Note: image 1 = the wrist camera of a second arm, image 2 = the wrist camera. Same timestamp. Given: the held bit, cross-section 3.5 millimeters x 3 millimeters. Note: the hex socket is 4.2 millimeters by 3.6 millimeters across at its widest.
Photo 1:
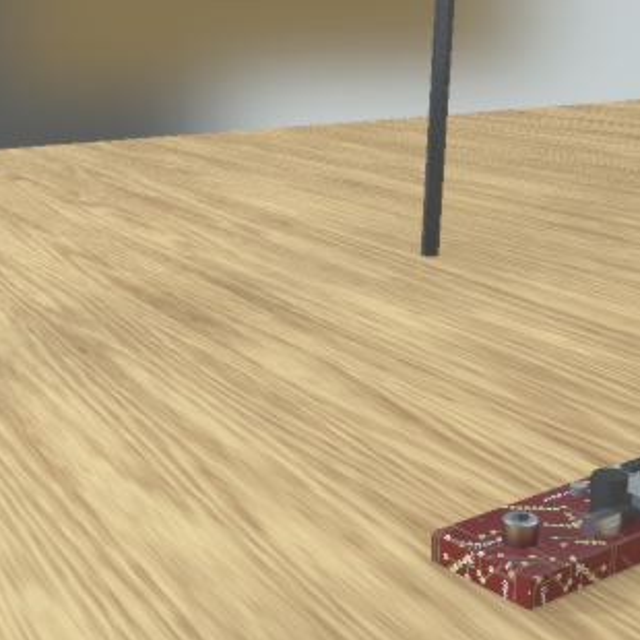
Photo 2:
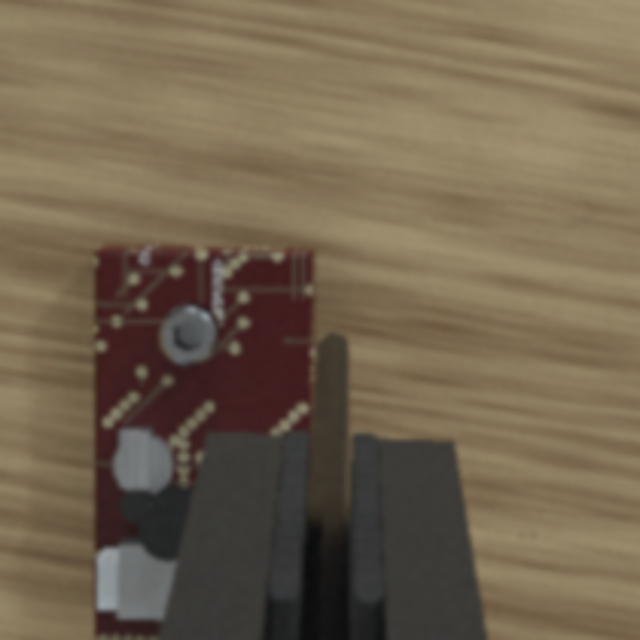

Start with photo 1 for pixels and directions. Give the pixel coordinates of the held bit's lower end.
(429, 256)
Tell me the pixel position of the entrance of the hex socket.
(521, 517)
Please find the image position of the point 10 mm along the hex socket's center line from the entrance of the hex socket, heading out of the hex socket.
(523, 470)
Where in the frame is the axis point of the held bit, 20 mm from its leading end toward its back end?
(436, 145)
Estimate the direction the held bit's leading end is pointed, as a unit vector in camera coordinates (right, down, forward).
[-0.03, 0.94, 0.33]
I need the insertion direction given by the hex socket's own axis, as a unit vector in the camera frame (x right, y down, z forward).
[0.03, 0.91, 0.42]
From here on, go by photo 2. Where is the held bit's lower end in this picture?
(334, 348)
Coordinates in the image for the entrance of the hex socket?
(187, 336)
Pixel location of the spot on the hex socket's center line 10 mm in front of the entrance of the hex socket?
(176, 349)
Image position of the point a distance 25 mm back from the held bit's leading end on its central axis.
(331, 423)
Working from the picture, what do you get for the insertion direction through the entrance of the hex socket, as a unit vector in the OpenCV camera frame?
[0.06, -0.03, 1.00]
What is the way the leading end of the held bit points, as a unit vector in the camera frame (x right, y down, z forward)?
[0.01, -0.13, 0.99]
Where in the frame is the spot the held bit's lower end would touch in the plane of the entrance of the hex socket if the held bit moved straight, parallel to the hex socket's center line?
(357, 285)
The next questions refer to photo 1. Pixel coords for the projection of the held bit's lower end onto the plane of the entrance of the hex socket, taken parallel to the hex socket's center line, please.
(425, 493)
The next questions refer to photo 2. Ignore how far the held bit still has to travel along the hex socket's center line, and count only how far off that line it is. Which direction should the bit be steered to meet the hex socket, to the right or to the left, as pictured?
It should be steered to the left.
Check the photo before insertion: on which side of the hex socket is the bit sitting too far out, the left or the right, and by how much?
The right, 21 mm
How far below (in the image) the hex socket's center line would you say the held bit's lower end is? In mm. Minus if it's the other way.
-6
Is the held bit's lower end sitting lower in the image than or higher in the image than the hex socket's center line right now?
Higher
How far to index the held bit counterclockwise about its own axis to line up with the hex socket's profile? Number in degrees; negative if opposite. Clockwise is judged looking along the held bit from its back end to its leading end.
-11
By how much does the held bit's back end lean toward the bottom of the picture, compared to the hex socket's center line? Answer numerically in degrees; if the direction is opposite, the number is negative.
6
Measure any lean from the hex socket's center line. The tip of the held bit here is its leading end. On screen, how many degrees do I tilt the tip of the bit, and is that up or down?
6°, down
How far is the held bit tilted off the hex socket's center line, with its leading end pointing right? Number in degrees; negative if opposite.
-3
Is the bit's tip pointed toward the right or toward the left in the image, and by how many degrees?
Toward the left, 3°
